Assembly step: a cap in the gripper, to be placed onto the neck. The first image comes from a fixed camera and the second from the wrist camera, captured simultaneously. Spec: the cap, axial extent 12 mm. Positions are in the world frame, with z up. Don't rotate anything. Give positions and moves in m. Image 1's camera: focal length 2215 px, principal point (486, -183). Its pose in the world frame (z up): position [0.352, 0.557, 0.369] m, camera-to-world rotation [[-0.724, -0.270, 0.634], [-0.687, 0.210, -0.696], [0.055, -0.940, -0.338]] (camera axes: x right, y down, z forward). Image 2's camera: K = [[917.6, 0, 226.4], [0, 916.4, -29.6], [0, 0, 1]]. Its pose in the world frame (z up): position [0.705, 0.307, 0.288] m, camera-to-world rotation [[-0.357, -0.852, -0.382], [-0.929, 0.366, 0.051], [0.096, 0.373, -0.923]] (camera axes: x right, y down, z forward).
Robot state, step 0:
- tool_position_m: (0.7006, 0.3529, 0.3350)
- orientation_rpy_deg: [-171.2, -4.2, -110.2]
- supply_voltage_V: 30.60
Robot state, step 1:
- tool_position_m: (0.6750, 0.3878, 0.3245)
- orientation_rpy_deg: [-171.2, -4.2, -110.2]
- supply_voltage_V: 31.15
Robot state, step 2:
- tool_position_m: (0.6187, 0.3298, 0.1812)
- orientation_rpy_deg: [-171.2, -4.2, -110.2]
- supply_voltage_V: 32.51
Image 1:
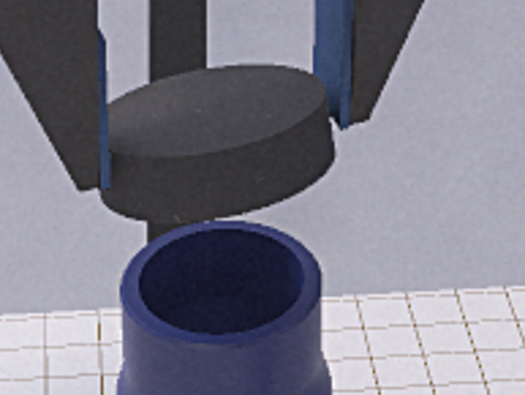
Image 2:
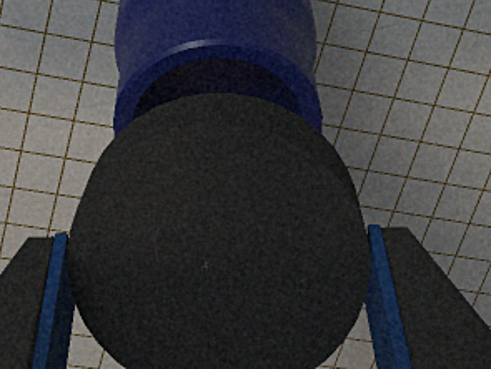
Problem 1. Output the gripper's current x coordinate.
0.6187 m
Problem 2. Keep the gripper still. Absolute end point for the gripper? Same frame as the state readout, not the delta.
(0.6187, 0.3298, 0.1812)
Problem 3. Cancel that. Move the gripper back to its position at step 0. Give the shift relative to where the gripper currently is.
(0.0819, 0.0231, 0.1538)
